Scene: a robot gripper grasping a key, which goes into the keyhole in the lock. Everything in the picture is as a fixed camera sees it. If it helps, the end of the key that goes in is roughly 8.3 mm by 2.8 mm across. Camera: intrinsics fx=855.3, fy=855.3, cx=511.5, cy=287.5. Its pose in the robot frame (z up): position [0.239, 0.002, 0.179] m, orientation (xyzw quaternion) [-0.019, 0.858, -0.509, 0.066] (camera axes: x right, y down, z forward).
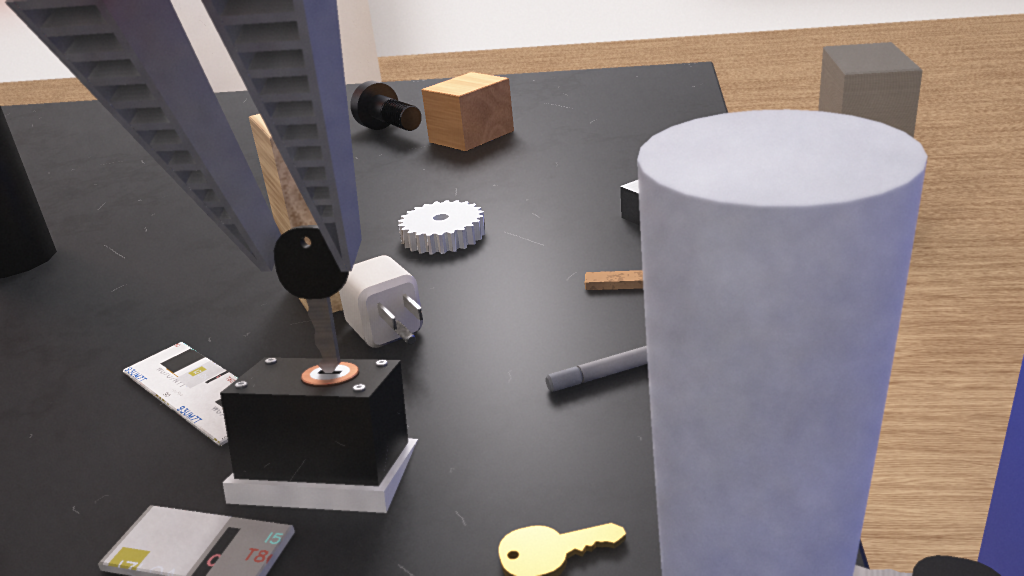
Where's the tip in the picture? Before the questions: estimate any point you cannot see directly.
(330, 371)

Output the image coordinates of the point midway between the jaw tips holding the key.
(311, 255)

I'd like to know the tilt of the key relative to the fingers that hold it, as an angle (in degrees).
33.7°

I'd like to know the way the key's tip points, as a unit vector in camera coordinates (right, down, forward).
[0.10, 0.96, 0.28]

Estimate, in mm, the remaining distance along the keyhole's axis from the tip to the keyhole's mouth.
0.2 mm

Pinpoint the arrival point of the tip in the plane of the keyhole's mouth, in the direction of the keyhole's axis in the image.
(330, 372)

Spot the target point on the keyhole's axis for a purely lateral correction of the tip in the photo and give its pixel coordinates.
(329, 371)

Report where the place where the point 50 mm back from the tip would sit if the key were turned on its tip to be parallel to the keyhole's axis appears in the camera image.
(313, 239)

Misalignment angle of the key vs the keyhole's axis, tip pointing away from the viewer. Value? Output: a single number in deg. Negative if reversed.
-0.9

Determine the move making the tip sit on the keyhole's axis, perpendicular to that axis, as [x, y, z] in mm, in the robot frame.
[0.0, 0.1, 0.0]

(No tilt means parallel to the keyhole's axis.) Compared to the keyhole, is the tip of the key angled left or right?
Right.

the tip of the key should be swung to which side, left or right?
left

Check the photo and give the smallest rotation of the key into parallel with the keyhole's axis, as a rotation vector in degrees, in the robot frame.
[0, -2, -1]

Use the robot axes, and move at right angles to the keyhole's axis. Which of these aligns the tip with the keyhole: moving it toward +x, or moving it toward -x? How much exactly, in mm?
0.0 mm
